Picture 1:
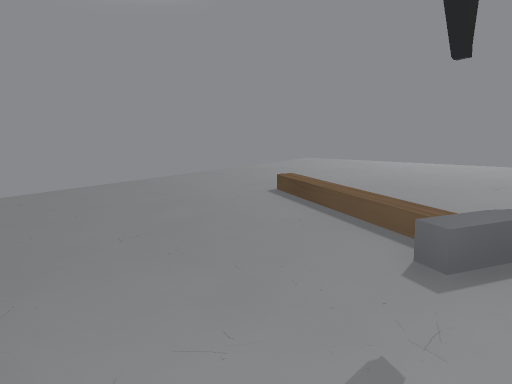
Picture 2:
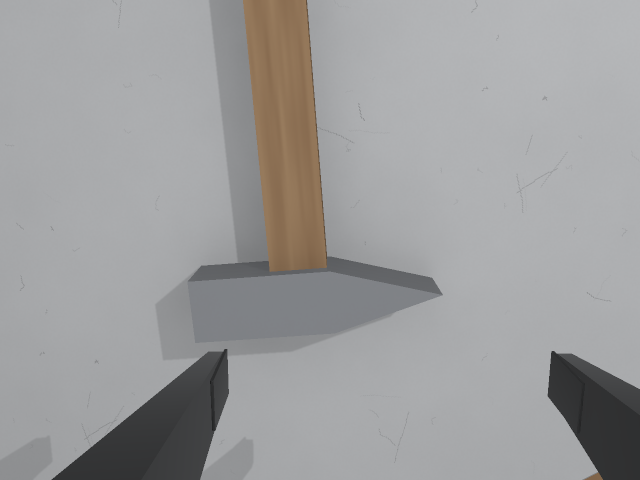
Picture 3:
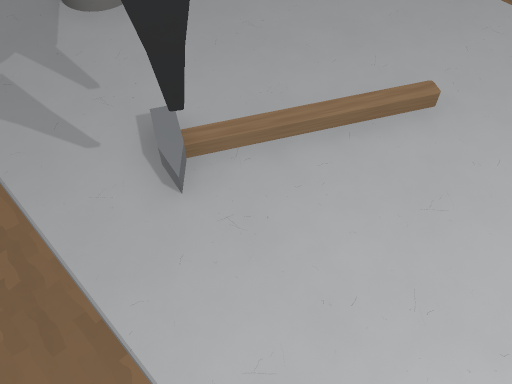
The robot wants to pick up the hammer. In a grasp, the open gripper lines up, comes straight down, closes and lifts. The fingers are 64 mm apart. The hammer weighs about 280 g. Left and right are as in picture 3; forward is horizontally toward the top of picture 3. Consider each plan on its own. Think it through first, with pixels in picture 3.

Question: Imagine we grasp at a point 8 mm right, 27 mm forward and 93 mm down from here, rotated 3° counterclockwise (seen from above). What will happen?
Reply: Open fingertips: [192, 116] and [205, 168]
Their height above the table: 5 mm
Way in: clear.
The fingers overlap it by 11 mm from their tips.
Width at the pads: 18 mm
Once gripped, the pads press on it head-on.
Weight: about 280 g
Center of mass: [194, 137], 5 mm horizontally from the middle of where it's gripped
The pads can hold that.
Answer: It's held firmly, and lifts cleanly.

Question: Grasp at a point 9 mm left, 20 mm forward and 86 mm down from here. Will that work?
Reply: Open fingertips: [174, 116] and [182, 170]
Their height above the table: 12 mm
Way in: a finger hits the hammer at [174, 108].
Answer: No

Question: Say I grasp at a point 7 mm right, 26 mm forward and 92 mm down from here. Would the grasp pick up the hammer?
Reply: Open fingertips: [192, 116] and [202, 168]
Their height above the table: 7 mm
Way in: clear.
The fingers overlap it by 9 mm from their tips.
Width at the pads: 19 mm
Once gripped, the pads press on it head-on.
Weight: about 280 g
Center of mass: [194, 137], 3 mm horizontally from the middle of where it's gripped
The pads can hold that.
Answer: Yes.

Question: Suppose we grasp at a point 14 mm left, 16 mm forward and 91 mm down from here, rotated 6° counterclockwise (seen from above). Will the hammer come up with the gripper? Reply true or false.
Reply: Open fingertips: [164, 123] and [179, 176]
Their height above the table: 8 mm
Way in: a finger hits the hammer at [180, 165].
Answer: false

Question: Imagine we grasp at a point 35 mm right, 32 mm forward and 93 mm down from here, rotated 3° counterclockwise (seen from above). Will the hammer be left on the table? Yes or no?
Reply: Open fingertips: [222, 113] and [238, 164]
Their height above the table: 5 mm
Way in: clear.
The fingers overlap it by 11 mm from their tips.
Width at the pads: 18 mm
Once gripped, the pads press on it head-on.
Weight: about 280 g
Center of mass: [194, 137], 31 mm horizontally from the middle of where it's gripped
The pads can hold that.
Answer: No

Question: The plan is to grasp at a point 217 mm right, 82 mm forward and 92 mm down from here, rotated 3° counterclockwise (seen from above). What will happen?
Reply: Open fingertips: [410, 76] and [441, 121]
Their height above the table: 6 mm
Way in: clear.
The fingers overlap it by 10 mm from their tips.
Width at the pads: 18 mm
Once gripped, the pads press on it head-on.
Weight: about 280 g
Center of mass: [194, 137], 219 mm horizontally from the middle of where it's gripped
That's more twist than the pads can resist.
Answer: It swings in the fingers, since they grip too far from its center of mass.

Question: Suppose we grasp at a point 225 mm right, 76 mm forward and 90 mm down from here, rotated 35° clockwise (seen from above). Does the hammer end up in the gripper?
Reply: Open fingertips: [428, 123] and [442, 80]
Their height above the table: 8 mm
Way in: clear.
The fingers overlap it by 8 mm from their tips.
They only catch its edge, so the first finger pushes it aside.
Answer: No

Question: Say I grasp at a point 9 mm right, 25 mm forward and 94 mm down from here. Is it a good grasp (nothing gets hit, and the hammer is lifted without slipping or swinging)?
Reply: Open fingertips: [195, 118] and [205, 171]
Their height above the table: 5 mm
Way in: clear.
The fingers overlap it by 11 mm from their tips.
Width at the pads: 19 mm
Once gripped, the pads press on it head-on.
Weight: about 280 g
Center of mass: [194, 137], 5 mm horizontally from the middle of where it's gripped
The pads can hold that.
Answer: Yes
